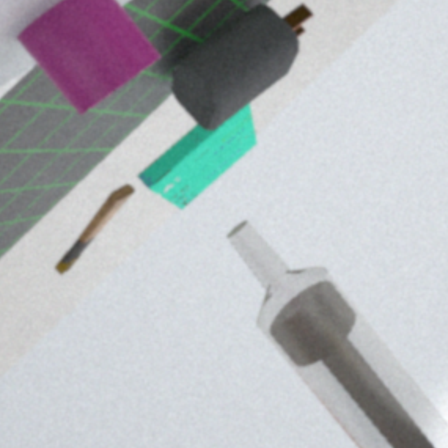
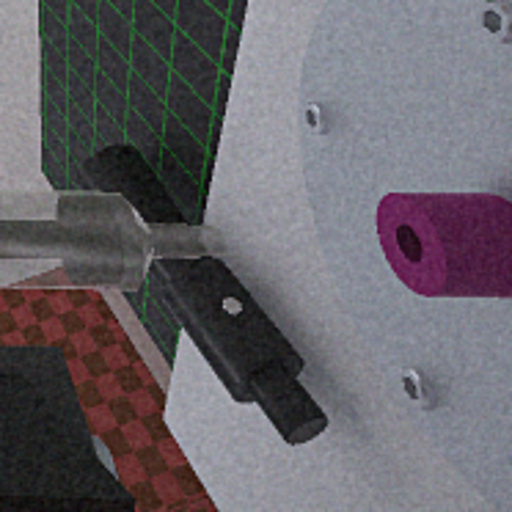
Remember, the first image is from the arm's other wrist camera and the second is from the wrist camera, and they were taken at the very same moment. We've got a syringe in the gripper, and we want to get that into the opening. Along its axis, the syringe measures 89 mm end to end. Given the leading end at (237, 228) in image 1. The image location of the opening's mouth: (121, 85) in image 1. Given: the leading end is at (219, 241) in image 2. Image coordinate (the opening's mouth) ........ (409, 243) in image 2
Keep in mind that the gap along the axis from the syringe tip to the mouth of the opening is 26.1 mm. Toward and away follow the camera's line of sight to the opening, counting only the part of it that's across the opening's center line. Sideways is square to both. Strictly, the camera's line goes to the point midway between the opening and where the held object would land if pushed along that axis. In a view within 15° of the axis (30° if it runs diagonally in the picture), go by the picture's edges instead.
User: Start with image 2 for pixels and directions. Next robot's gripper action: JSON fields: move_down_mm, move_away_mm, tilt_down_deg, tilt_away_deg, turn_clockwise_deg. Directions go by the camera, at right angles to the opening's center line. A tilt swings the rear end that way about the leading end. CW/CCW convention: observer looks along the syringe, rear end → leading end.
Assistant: {"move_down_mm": 0.0, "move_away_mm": 0.0, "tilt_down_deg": 0, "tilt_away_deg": 0, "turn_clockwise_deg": 0}
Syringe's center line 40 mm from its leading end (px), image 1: (392, 420)
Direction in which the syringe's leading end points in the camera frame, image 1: [-0.57, -0.79, -0.22]
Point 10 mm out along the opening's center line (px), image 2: (335, 242)
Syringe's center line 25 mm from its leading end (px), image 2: (45, 239)
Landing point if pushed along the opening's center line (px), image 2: (409, 243)
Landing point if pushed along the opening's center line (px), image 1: (121, 85)
